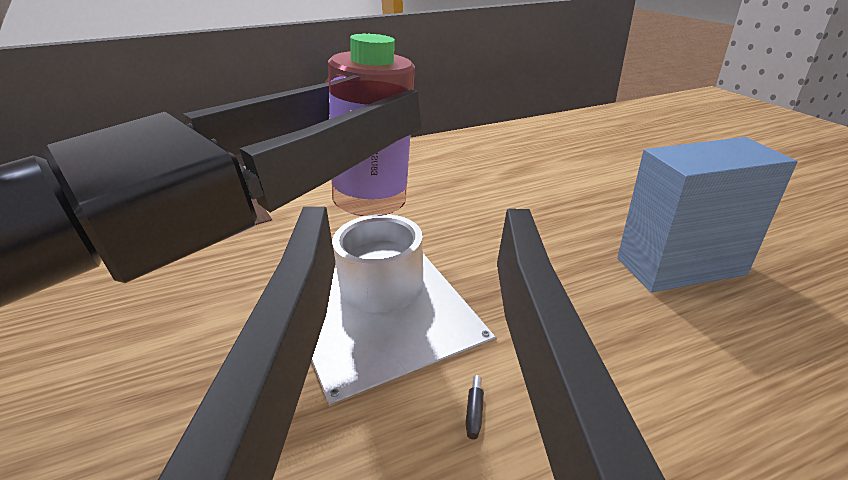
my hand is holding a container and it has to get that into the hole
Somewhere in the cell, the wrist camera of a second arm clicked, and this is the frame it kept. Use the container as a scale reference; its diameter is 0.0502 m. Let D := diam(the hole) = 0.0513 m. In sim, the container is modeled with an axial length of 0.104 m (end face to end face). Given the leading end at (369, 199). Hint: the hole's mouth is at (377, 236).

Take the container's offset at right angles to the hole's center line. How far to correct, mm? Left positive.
-3.2 mm

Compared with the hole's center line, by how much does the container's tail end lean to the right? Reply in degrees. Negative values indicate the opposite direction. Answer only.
+6

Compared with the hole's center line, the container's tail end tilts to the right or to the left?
right
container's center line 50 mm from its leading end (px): (370, 129)
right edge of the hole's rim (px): (412, 233)
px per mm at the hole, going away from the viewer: 0.7
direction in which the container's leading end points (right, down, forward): [-0.08, 0.84, 0.54]
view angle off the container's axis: 62°
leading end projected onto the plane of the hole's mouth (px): (373, 238)
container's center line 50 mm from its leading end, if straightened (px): (362, 129)
